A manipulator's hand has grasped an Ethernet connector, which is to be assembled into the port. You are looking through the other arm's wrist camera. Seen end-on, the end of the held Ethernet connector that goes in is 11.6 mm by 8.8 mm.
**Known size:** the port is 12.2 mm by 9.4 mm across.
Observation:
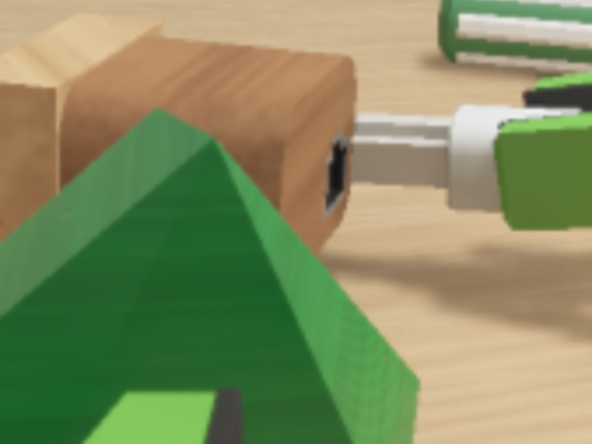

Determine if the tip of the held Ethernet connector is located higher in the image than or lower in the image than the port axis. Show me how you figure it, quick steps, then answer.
Leading end at (356, 151), port at (335, 177)
Gap along the axis ≈ 1.4 mm
Pushed straight in, it lands at (346, 150)
Its miss has a component of 28.1 px toward the top of the picture
Scale that way ≈ 6.59 px/mm
Offset = 28.1 / 6.59 = 4.3 mm
So: Higher

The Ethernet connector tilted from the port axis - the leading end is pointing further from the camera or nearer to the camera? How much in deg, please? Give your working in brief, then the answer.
If it were straight, the Ethernet connector would be seen about 78° from end-on
It's seen about 81° from end-on
Its rear end leans 81 - 78 = 3° further from the camera, so its leading end points nearer to the camera
So: 3° nearer

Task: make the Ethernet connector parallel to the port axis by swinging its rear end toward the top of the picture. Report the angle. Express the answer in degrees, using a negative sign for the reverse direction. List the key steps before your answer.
Leading end at (356, 151)
10 mm back along its center line: (420, 155)
If it were straight, that would be at (419, 158)
The difference has a component of 3.5 px toward the top of the picture
At about 6.57 px/mm, that's 3.5 / 6.57 = 0.5 mm
Its rear end leans asin(0.5 / 10) = 3° that way, so its leading end points toward the bottom of the picture
So: -3
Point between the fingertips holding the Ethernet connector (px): (517, 153)
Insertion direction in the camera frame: [-0.98, -0.12, 0.17]
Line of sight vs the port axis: 78°
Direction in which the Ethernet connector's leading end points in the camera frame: [-0.99, -0.07, 0.13]
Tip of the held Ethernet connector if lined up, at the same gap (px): (345, 179)
